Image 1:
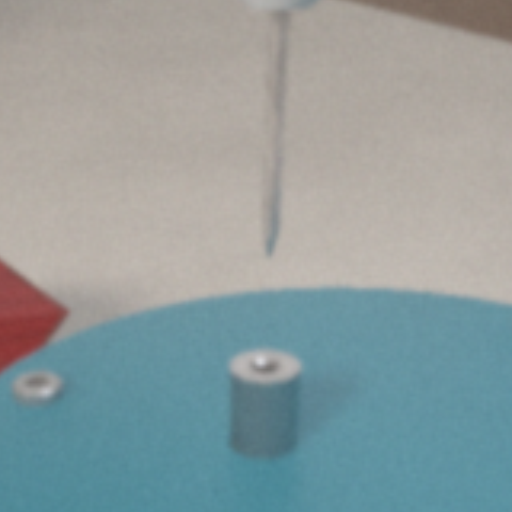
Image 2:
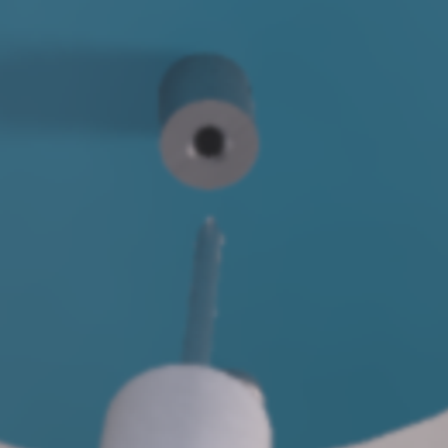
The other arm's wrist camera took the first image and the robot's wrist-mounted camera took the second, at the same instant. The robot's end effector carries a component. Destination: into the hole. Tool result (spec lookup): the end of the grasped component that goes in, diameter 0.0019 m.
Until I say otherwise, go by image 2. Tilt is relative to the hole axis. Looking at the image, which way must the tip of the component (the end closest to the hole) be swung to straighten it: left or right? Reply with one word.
left
